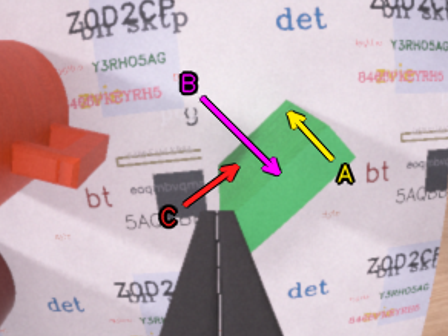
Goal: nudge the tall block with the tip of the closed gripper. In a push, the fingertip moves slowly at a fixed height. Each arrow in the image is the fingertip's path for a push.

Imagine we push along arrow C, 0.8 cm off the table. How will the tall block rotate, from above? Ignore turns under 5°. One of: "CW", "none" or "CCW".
none
